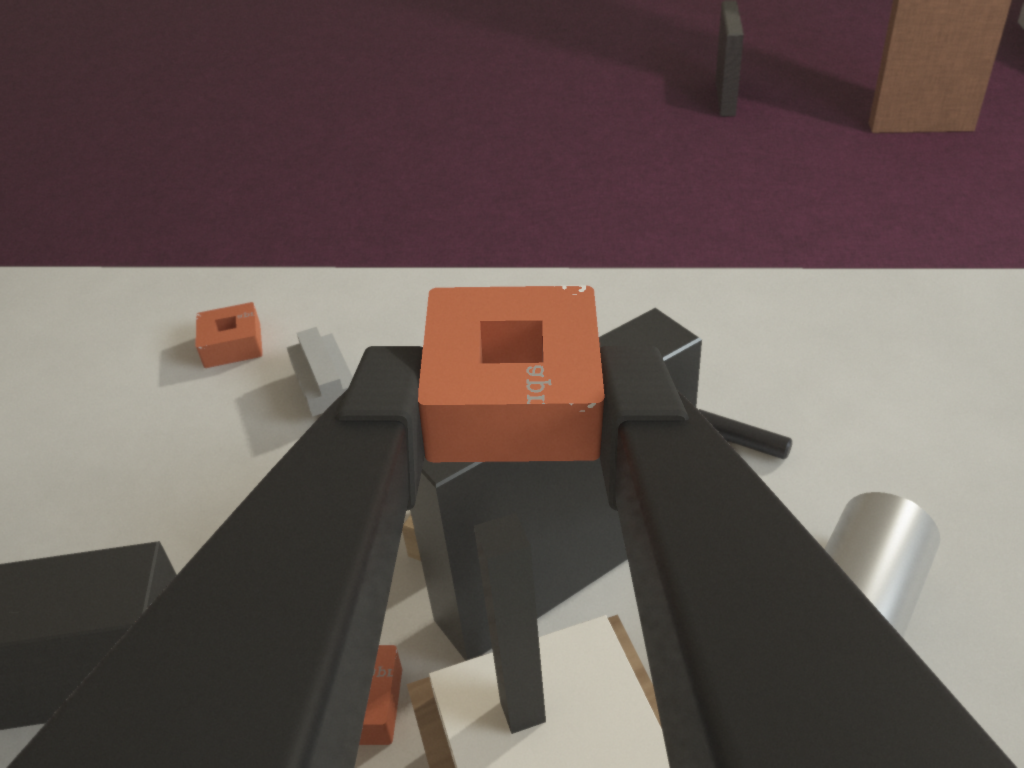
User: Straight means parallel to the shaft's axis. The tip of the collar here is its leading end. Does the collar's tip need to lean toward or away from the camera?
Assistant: It needs to lean toward the camera.

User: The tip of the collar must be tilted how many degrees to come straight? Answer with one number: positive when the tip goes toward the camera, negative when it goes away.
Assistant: +2.8°

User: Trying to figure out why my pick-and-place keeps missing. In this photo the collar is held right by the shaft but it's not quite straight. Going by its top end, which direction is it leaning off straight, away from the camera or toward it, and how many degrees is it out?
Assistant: Toward the camera, 2.8°

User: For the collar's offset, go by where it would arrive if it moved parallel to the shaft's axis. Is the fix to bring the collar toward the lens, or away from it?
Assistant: Away from the lens, 8.1 mm.

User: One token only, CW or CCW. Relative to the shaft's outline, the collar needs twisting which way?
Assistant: CCW

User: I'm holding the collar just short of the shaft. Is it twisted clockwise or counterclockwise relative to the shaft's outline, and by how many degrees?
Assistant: Clockwise, 18.6 degrees.

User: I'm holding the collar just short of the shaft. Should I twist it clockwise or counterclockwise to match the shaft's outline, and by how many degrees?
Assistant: Counterclockwise, 18.6 degrees.

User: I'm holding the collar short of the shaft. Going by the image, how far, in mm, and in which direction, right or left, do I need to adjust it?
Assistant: 4.0 mm, left

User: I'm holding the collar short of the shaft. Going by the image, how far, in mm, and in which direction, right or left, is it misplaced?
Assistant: 4.0 mm, right

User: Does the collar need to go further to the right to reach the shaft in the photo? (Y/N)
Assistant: N

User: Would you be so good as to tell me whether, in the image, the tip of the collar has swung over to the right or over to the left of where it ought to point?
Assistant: It has swung 2.6° over to the left.

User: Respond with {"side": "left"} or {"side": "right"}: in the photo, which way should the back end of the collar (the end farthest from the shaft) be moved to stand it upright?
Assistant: {"side": "left"}

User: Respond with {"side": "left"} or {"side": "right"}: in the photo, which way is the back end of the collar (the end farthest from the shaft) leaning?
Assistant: {"side": "right"}
